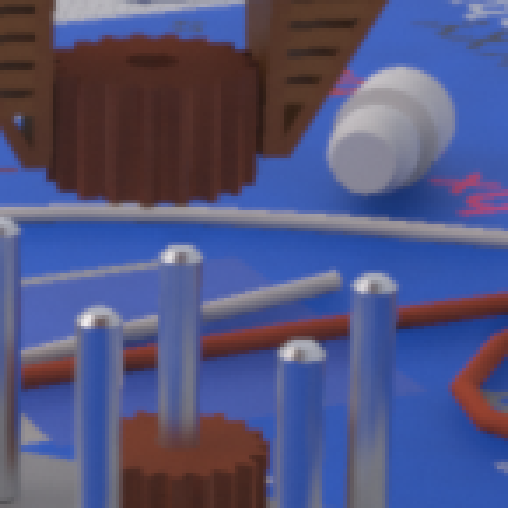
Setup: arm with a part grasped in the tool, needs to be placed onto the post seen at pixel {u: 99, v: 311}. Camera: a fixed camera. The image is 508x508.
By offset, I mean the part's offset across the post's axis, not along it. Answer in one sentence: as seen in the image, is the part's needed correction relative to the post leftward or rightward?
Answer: Its needed correction is leftward.
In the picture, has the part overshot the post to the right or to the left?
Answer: It has overshot to the right.
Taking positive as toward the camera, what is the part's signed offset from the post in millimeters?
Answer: +25.6 mm
